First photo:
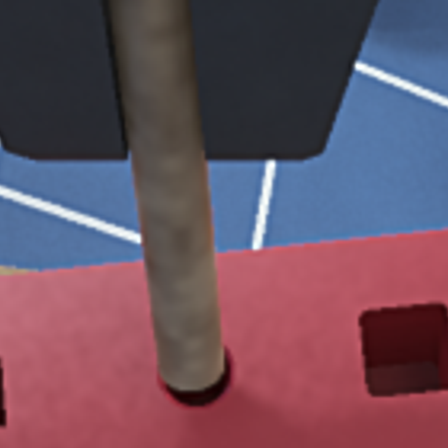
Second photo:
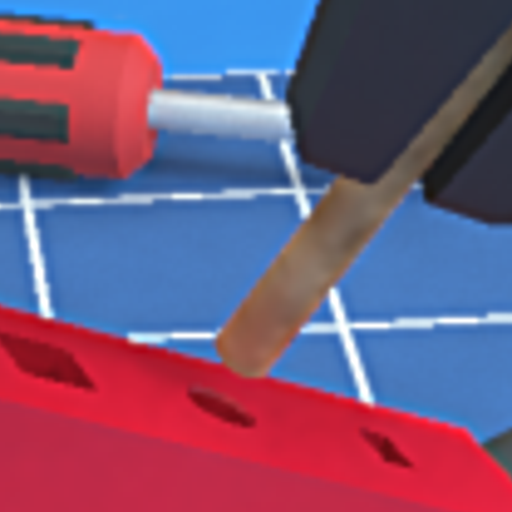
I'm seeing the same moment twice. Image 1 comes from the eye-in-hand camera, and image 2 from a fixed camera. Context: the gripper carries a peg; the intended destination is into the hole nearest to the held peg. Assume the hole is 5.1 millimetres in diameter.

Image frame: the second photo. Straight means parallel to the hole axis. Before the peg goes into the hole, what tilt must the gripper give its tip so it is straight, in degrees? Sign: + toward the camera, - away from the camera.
+19.5°
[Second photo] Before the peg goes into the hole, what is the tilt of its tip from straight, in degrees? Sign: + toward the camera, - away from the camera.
-19.5°
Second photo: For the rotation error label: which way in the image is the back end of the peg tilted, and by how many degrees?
Right, 9.4°
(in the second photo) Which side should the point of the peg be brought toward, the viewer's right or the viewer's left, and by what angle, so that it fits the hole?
The viewer's right, 9.4°
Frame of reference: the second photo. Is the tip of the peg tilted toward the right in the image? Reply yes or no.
no
